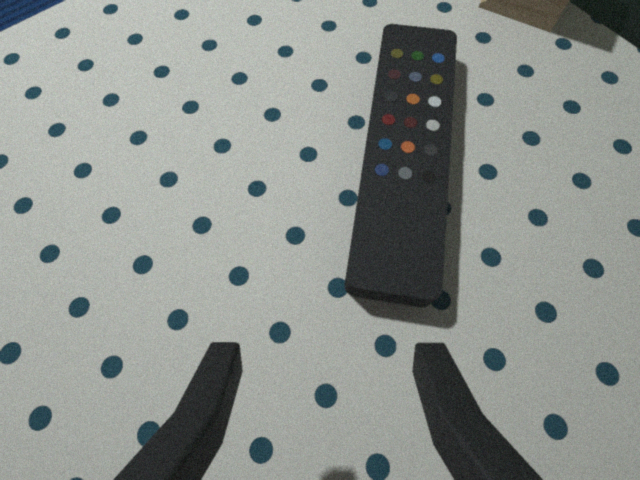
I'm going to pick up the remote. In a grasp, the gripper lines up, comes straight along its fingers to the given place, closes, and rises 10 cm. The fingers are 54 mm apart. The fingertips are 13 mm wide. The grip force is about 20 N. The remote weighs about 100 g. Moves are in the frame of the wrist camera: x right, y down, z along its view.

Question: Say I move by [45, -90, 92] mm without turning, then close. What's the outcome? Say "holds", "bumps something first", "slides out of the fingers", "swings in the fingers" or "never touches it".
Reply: holds
